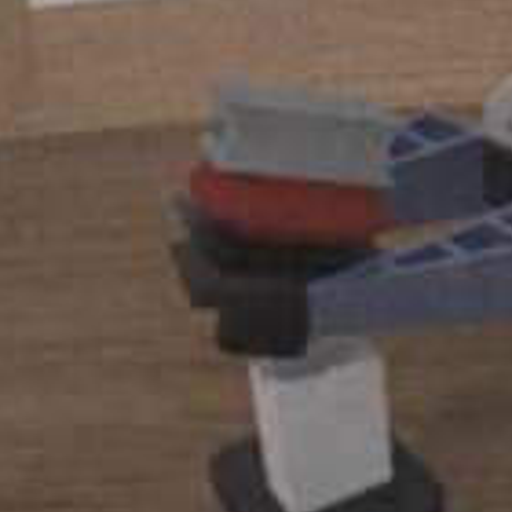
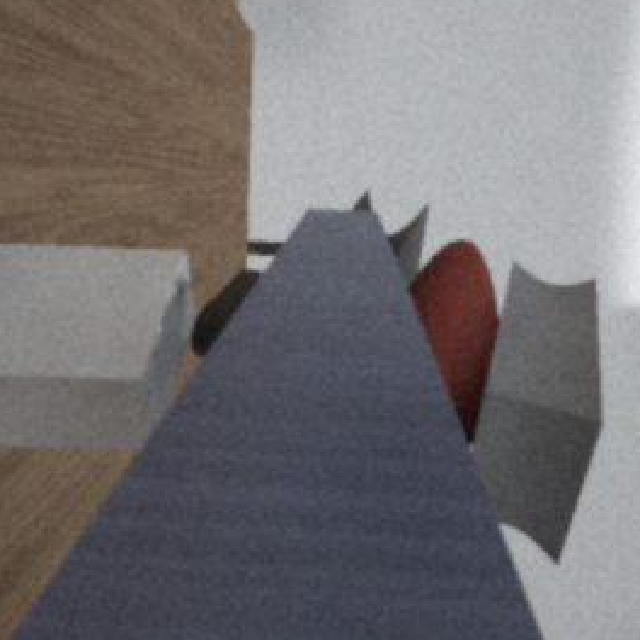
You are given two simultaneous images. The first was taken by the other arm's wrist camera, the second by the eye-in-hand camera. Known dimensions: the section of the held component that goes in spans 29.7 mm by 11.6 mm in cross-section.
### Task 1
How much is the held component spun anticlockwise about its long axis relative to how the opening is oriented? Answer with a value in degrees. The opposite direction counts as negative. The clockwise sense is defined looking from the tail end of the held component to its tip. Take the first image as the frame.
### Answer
-10.4

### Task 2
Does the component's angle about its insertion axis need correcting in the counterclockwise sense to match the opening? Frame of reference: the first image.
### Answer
Yes.

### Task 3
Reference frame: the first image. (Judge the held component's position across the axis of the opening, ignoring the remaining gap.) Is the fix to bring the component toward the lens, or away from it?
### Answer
Away from the lens, 1.5 mm.

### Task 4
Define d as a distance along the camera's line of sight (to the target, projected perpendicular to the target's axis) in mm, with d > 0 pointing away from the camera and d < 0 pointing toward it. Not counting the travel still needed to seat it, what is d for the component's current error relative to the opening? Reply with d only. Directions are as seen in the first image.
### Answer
-1.5

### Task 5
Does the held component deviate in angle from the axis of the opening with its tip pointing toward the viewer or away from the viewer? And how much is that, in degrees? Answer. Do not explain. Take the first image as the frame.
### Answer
toward, 6.8°

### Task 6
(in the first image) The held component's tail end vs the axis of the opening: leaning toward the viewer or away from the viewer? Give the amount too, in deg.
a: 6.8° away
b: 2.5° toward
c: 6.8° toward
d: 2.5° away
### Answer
a

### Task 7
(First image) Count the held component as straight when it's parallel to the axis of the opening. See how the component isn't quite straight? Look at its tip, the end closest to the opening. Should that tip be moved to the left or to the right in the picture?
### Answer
Right

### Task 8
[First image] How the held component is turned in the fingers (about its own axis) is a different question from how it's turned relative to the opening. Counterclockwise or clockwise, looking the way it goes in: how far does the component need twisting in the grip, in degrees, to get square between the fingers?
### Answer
counterclockwise, 10.4 degrees

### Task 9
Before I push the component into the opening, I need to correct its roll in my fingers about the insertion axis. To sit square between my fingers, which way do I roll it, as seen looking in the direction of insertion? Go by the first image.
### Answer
Counterclockwise

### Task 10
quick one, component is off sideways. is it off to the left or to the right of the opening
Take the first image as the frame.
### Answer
to the left

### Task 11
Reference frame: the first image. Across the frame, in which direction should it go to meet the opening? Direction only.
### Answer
right
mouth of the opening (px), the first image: [315, 358]
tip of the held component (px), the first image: [260, 349]
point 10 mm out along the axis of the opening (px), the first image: [312, 331]
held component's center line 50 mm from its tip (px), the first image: [287, 195]
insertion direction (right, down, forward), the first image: [0.07, 0.90, 0.43]
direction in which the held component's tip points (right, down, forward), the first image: [-0.20, 0.94, 0.28]
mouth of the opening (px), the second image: [172, 343]
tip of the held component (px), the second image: [221, 309]
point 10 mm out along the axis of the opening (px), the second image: [222, 345]
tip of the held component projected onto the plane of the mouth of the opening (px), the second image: [190, 308]
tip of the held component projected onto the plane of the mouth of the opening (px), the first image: [263, 367]

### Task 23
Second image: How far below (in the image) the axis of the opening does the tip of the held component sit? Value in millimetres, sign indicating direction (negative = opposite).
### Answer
-7.6
